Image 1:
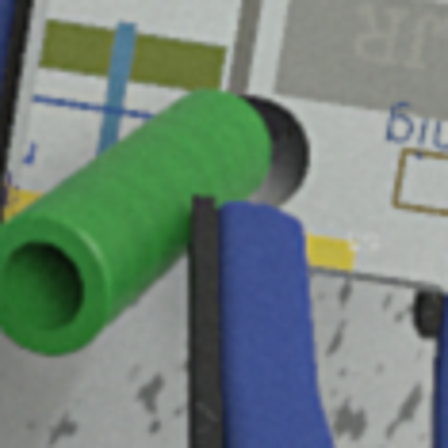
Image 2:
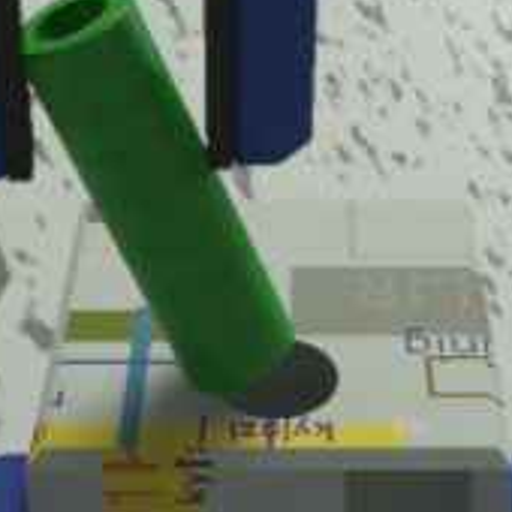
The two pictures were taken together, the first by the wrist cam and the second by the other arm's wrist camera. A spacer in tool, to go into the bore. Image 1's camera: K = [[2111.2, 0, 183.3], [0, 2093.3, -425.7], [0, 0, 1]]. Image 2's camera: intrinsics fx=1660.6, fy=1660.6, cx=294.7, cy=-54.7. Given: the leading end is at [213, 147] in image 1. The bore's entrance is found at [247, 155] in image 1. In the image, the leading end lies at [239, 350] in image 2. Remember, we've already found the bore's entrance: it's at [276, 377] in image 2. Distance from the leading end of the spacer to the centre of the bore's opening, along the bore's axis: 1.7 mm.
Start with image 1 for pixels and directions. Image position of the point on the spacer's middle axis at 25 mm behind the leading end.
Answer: [72, 261]

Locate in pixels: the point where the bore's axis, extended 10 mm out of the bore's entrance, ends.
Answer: [253, 208]

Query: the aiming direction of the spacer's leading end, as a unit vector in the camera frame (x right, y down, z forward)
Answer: [0.36, -0.02, 0.93]

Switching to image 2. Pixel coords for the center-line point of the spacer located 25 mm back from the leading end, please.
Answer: [97, 72]

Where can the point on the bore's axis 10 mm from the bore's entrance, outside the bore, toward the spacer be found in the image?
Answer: [275, 263]

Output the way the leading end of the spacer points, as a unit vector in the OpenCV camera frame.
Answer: [0.37, 0.84, 0.39]

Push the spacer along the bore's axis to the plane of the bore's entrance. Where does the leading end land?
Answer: [239, 370]

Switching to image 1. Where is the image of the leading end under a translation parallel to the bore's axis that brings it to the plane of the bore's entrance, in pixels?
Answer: [213, 139]

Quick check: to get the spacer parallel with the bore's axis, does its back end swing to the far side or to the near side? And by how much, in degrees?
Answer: far side, 5 deg

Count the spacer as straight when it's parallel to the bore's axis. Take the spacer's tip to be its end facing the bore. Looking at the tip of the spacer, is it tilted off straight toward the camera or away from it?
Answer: Away

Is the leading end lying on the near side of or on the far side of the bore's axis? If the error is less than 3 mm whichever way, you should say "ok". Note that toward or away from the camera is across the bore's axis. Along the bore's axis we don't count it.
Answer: ok

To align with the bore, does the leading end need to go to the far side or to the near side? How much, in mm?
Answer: far side, 1.4 mm

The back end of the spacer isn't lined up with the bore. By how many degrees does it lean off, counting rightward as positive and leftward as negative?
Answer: -21°
